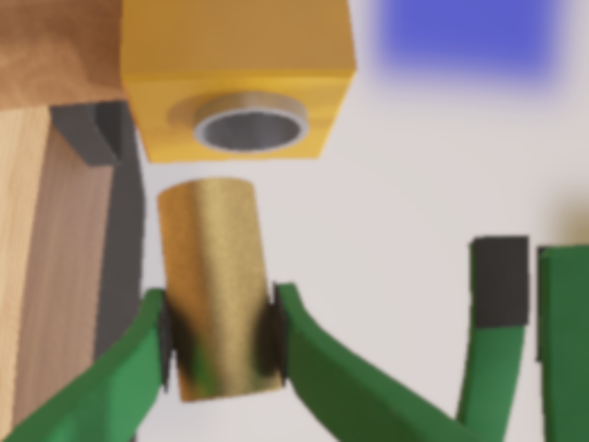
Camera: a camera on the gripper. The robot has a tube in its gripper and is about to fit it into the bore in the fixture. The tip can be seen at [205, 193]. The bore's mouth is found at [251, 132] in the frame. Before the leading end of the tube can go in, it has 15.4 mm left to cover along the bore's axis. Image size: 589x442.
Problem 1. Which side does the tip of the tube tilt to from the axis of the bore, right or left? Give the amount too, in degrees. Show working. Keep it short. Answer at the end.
Tip at [205, 193]
30 mm back along its center line: [221, 316]
If it were straight, that would be at [209, 317]
The difference has a component of 11.1 px right
At about 4.3 px/mm, that's 11.1 / 4.3 = 2.6 mm
Its tail end leans asin(2.6 / 30) = 5° that way, so its tip points left
Final answer: Left, 5 degrees
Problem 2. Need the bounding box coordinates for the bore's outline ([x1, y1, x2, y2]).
[201, 112, 300, 151]
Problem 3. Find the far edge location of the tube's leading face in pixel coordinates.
[207, 207]
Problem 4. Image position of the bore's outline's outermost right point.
[300, 131]
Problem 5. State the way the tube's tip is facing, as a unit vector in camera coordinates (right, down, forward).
[-0.13, -0.99, 0.05]
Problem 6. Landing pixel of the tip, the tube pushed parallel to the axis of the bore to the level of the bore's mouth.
[204, 135]
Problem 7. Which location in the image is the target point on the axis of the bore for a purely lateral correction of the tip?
[254, 191]
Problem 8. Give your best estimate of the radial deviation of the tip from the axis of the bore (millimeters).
11.6 mm
